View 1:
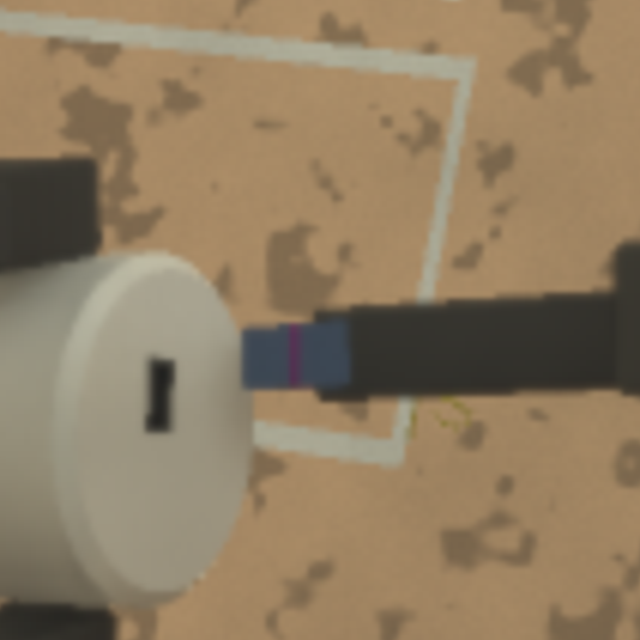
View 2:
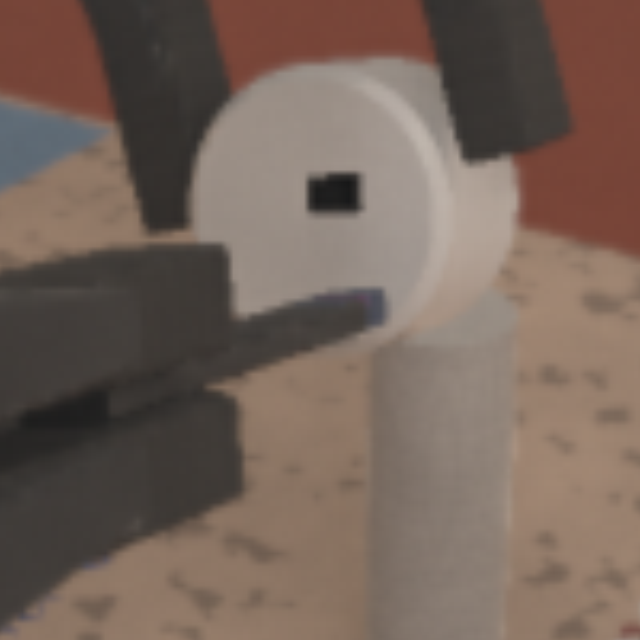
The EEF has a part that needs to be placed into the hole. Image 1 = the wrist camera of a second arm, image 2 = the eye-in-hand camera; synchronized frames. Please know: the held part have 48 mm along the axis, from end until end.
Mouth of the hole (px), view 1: (160, 394)
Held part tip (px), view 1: (252, 359)
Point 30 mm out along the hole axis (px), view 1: (525, 395)
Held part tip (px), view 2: (361, 305)
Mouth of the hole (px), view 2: (334, 193)
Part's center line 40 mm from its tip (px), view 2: (124, 384)
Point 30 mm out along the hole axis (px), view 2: (152, 230)
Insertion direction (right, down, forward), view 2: [0.36, 0.01, 0.93]
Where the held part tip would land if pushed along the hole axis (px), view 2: (371, 302)
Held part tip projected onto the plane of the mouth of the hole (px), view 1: (230, 359)
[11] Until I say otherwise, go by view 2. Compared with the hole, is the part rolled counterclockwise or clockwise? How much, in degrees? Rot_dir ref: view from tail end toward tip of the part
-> 0 deg
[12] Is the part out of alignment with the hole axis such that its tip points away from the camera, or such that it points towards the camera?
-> Away
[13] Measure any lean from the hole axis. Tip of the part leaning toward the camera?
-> No
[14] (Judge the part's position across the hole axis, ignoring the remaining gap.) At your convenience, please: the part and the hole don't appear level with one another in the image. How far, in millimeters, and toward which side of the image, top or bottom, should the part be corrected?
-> Toward the top, 10 mm
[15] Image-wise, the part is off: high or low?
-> Low
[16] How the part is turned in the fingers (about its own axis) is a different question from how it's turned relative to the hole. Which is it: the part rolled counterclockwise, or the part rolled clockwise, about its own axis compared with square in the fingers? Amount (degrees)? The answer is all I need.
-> 0 deg
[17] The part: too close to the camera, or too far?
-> Too close
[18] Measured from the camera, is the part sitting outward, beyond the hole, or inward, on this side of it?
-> Inward
